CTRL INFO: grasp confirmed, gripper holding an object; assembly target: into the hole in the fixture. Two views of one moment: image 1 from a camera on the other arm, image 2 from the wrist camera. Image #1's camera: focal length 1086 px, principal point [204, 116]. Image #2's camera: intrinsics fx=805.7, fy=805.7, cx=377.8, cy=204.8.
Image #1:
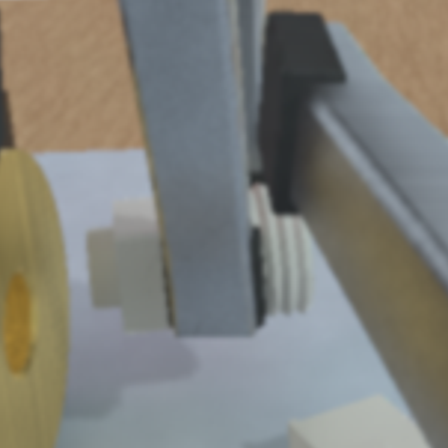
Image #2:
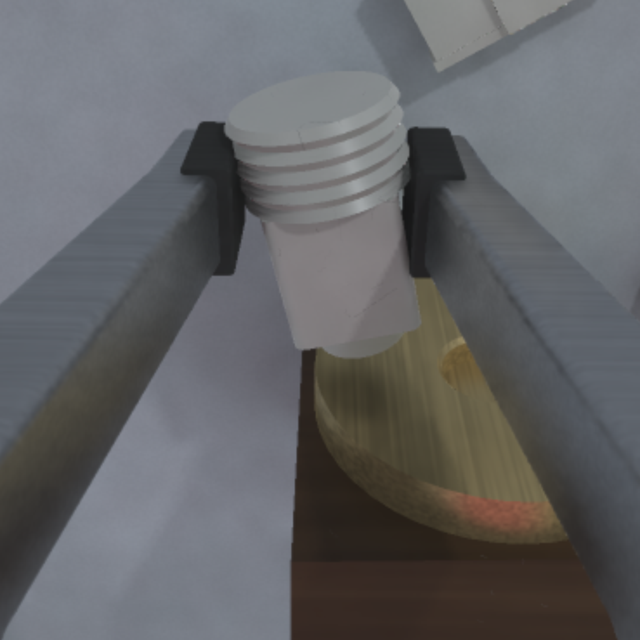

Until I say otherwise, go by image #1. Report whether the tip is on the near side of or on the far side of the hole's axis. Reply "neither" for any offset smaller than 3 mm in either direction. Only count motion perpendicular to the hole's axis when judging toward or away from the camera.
Far side
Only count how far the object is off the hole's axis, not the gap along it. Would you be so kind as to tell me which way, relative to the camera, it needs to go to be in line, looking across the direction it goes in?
Toward the camera
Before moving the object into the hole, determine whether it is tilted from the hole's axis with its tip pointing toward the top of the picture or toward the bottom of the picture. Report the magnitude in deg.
Down, 5 degrees
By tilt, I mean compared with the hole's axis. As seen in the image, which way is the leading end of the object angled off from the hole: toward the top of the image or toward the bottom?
bottom
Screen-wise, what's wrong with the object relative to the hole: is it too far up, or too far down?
It's too far up on the screen.
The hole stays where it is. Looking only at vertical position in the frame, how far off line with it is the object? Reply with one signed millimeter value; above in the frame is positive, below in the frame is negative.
+10 mm
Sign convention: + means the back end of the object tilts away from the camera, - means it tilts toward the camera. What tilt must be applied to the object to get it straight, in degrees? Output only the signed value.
-12
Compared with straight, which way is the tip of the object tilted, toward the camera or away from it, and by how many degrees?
Toward the camera, 12°
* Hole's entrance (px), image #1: [21, 323]
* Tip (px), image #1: [90, 269]
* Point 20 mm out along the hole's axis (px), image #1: [128, 321]
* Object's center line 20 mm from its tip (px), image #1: [188, 258]
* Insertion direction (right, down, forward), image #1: [-0.99, 0.04, 0.15]
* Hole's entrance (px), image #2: [492, 366]
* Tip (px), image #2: [362, 330]
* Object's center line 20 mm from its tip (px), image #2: [340, 232]
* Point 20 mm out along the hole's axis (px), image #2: [504, 272]
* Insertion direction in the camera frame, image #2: [-0.05, 0.89, 0.44]
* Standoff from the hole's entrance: 7 mm
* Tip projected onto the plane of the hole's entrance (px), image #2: [361, 363]
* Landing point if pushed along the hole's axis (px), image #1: [55, 269]
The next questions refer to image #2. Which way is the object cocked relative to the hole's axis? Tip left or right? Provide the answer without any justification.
Right
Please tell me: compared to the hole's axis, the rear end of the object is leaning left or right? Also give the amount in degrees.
Left, 13 degrees
